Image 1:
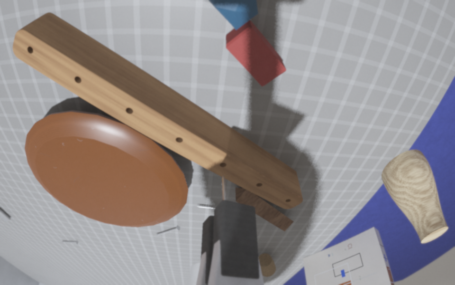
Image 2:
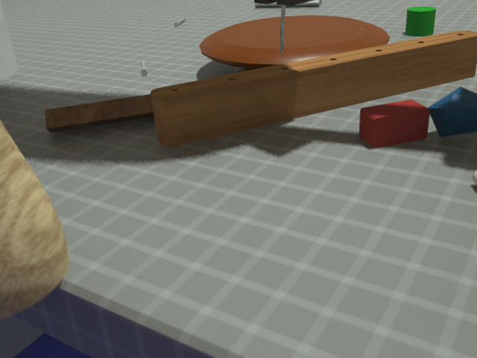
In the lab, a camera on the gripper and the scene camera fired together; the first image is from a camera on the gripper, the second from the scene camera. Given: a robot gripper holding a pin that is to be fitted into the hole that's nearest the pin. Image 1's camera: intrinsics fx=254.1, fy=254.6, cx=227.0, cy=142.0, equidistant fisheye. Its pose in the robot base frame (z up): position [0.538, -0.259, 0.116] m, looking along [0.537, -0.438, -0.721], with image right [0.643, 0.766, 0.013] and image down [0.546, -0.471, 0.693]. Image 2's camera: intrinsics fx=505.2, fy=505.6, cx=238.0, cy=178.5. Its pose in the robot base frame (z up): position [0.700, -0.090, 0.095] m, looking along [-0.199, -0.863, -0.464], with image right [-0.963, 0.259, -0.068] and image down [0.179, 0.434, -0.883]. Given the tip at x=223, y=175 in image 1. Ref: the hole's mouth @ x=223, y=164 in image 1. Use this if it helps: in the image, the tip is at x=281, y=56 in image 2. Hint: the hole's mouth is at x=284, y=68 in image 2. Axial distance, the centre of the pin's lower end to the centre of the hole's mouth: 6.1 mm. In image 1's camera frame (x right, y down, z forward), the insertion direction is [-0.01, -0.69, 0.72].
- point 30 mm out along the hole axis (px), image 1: x=223, y=212
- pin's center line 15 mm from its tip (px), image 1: x=224, y=197
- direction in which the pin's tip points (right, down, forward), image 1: [-0.05, -0.63, 0.78]
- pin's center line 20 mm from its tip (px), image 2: x=283, y=15
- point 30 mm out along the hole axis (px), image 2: x=282, y=6
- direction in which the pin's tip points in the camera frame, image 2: [0.01, 0.85, 0.53]
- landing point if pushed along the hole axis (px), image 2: x=281, y=68
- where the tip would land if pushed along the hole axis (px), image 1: x=223, y=166

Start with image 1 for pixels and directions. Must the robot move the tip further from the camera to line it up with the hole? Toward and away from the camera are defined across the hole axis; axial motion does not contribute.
no

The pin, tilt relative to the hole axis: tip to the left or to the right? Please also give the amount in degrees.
left, 2°

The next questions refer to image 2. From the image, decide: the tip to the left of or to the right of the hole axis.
left

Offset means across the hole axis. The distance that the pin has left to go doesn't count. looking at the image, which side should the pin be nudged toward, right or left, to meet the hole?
right
